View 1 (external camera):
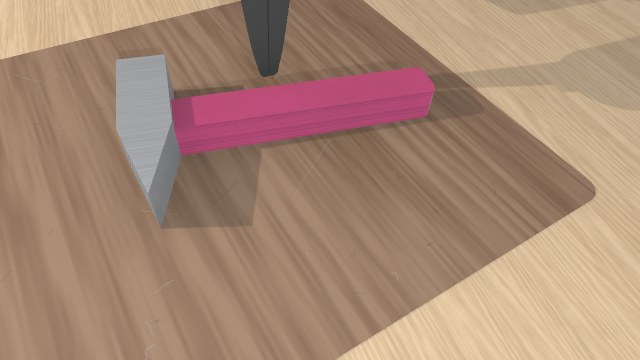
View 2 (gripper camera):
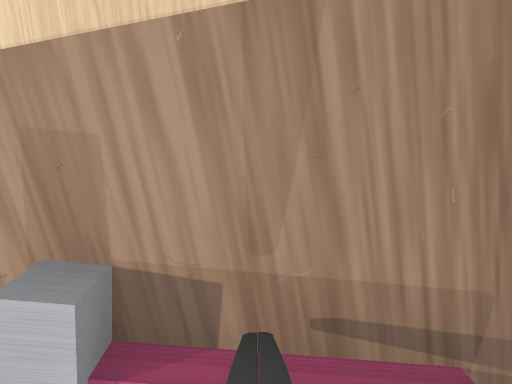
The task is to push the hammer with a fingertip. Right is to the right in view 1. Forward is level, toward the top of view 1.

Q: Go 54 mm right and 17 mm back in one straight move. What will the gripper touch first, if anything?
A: The hammer
